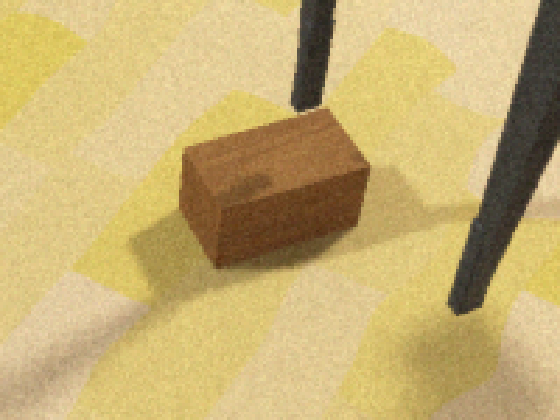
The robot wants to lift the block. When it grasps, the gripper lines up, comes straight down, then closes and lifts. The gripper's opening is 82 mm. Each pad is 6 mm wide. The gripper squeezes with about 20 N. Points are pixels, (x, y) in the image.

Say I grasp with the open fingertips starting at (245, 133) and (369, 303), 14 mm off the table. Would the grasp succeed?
Yes.
